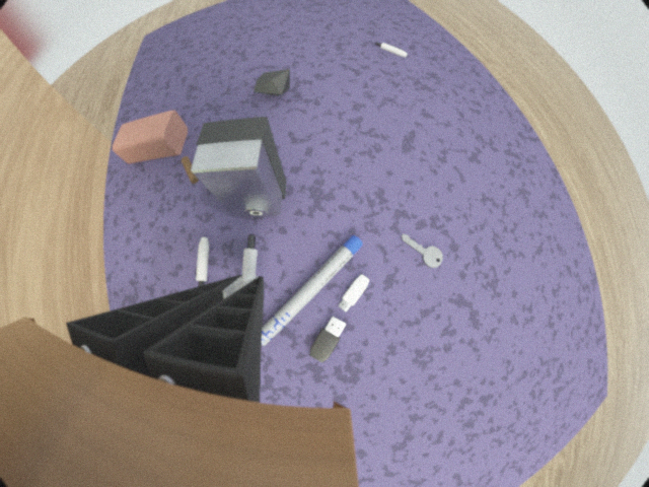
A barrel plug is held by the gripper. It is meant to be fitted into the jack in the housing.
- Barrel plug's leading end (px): [252, 235]
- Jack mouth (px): [256, 213]
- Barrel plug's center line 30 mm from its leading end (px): [248, 276]
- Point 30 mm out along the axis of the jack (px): [252, 251]
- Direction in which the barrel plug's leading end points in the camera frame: [0.03, -0.98, 0.21]
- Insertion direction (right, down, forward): [0.03, -0.97, 0.23]
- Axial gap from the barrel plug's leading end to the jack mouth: 18 mm
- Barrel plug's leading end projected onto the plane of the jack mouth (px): [254, 211]
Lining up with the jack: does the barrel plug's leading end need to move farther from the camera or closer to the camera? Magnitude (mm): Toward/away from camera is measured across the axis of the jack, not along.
Unclear from this view: somewhere between 0 mm and 10 mm farther. I'd look again from closer, or from another side.
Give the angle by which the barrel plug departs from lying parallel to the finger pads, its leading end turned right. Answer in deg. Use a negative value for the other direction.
0
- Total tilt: 1 degree
